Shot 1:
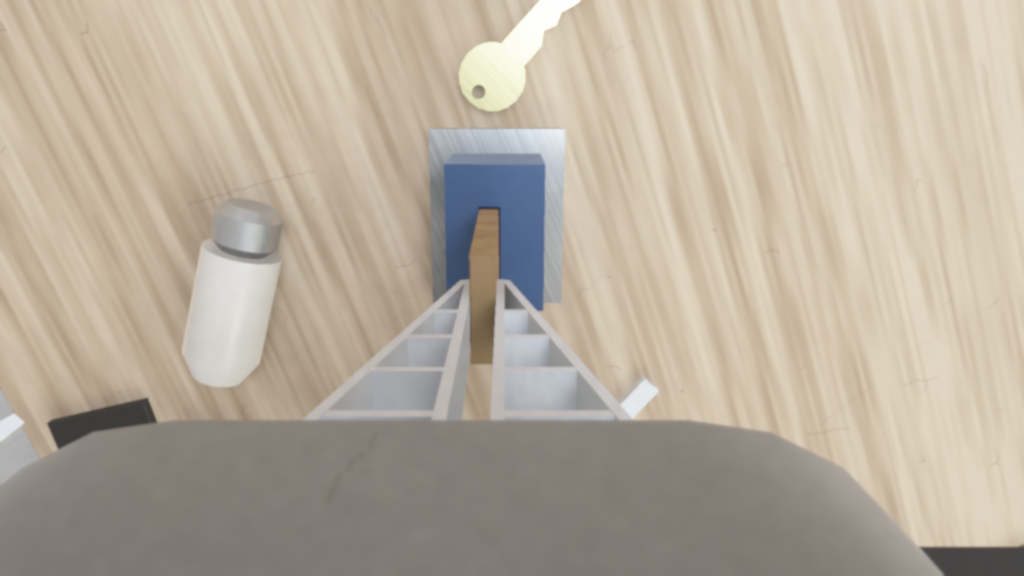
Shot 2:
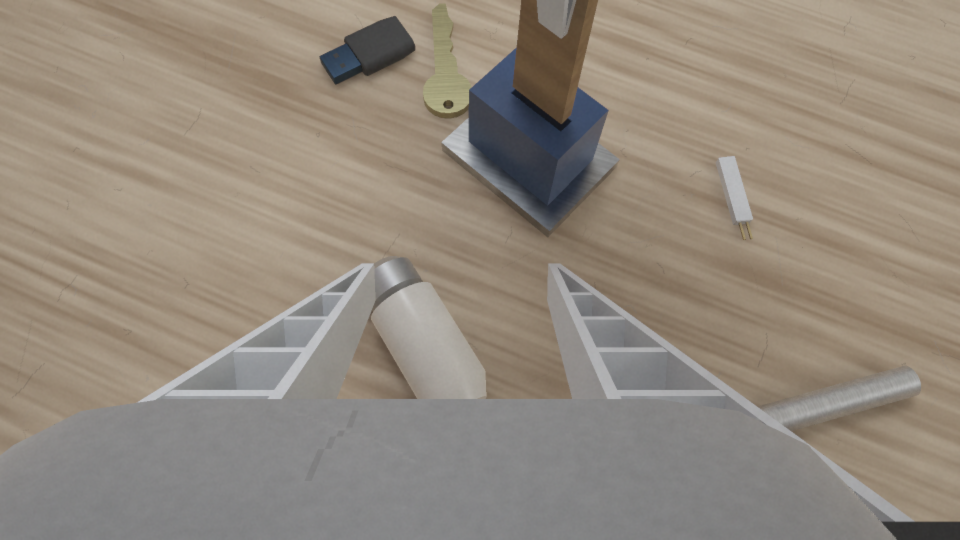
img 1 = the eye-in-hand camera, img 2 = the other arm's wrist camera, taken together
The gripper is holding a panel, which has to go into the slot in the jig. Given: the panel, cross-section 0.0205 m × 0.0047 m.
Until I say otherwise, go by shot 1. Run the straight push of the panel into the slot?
Yes. It's lined up and straight, so slide it straight in.
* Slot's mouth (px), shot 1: [489, 248]
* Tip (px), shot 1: [489, 249]
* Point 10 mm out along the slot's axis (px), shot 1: [488, 256]
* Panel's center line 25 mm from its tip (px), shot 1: [486, 272]
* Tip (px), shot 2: [541, 101]
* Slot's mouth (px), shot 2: [541, 106]
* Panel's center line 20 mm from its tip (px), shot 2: [548, 60]
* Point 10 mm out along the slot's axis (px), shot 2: [544, 88]
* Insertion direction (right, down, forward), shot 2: [-0.02, 0.37, 0.93]
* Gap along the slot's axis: 0.003 m
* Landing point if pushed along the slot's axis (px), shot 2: [540, 106]
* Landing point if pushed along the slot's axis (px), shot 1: [489, 247]
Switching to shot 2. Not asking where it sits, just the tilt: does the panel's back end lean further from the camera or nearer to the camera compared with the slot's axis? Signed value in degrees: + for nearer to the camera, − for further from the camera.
0
